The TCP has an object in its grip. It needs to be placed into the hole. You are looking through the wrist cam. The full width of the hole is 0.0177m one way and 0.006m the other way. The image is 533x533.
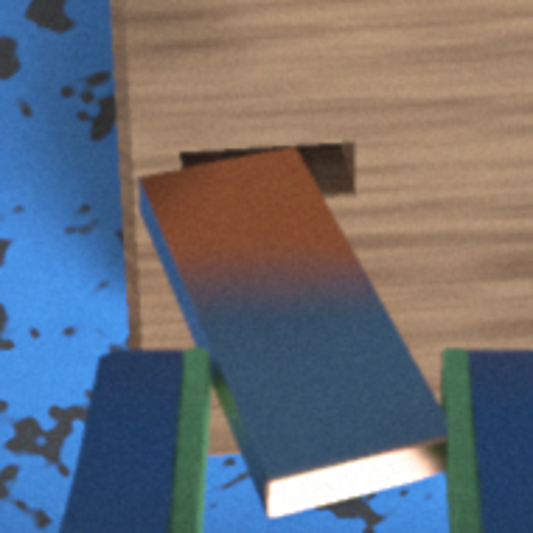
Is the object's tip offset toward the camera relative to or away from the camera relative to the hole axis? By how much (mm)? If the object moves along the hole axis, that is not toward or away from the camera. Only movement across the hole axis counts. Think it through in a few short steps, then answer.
Leading end at (216, 176), hole at (267, 174)
Gap along the axis ≈ 9.1 mm
Pushed straight in, it lands at (212, 133)
Its miss has a component of 48.5 px toward the camera
Scale that way ≈ 8.71 px/mm
Offset = 48.5 / 8.71 = 5.6 mm
Answer: Toward, 5.6 mm
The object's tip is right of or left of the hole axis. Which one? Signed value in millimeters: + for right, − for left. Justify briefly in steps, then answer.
Leading end at (216, 176), hole at (267, 174)
Gap along the axis ≈ 9.1 mm
Pushed straight in, it lands at (212, 133)
Its miss has a component of 49.6 px left
Scale that way ≈ 9.84 px/mm
Offset = 49.6 / 9.84 = 5.0 mm
Answer: -5.0
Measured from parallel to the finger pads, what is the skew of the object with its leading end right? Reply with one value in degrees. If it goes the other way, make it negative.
-20
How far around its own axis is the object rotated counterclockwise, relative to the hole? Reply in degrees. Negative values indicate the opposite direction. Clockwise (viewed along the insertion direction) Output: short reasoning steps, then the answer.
Across its leading end, its midline runs from (137, 192) to (293, 162)
Matched to the hole, that would run from (137, 192) to (293, 161)
So it's rolled about 1° clockwise
Answer: -1
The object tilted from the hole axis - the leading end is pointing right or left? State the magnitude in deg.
Left, 13 degrees
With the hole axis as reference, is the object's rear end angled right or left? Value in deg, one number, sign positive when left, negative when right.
-13
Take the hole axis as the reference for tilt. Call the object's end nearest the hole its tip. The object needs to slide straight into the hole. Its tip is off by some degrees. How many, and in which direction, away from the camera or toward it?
11 degrees, toward the camera.
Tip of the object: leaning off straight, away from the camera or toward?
Toward
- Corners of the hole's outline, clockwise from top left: (180, 153), (353, 143), (353, 194), (182, 205)
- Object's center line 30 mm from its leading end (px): (323, 394)
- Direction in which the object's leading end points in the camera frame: [-0.34, -0.48, 0.81]
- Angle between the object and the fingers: 21 degrees
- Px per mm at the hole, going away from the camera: 8.6
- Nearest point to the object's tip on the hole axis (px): (275, 219)
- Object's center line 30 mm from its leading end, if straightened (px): (235, 358)
